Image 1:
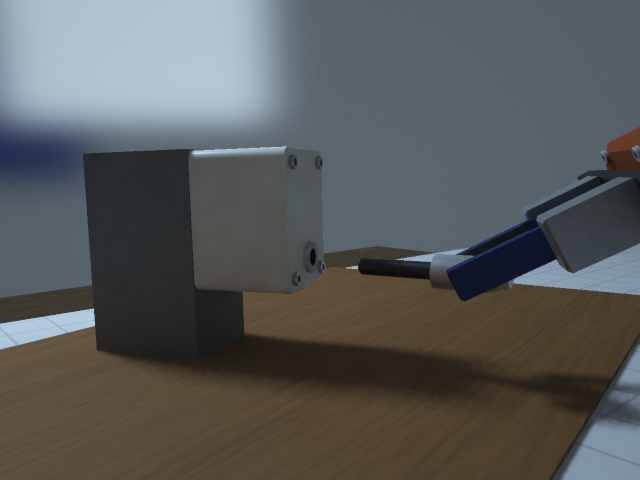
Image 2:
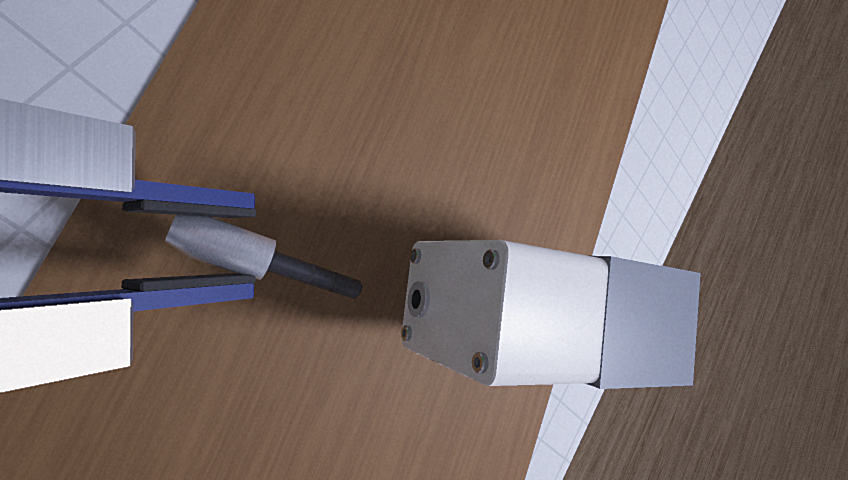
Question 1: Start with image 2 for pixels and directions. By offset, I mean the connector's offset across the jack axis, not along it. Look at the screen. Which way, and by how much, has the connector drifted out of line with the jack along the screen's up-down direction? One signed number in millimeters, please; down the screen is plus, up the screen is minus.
-1.1 mm
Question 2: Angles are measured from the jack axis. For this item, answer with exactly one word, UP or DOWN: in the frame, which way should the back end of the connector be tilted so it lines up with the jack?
DOWN
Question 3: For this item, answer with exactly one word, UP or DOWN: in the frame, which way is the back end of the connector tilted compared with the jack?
UP
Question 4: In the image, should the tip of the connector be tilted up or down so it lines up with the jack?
up
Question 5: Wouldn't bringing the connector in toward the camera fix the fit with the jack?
Yes
